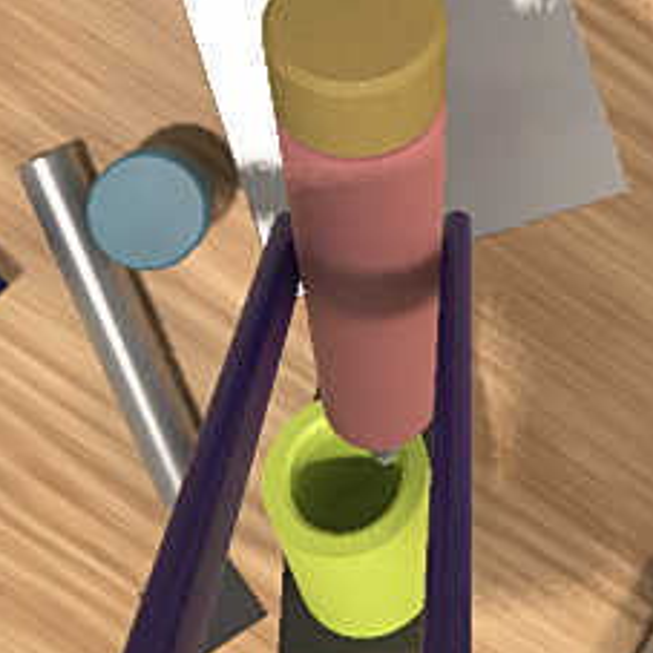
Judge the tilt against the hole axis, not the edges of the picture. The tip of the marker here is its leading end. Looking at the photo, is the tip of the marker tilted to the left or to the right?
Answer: To the left.
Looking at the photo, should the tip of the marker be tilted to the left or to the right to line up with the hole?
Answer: To the right.
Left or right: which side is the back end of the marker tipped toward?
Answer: Right
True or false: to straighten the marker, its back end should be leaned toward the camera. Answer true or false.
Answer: false
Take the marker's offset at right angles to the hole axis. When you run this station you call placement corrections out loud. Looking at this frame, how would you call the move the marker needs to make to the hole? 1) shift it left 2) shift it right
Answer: 1
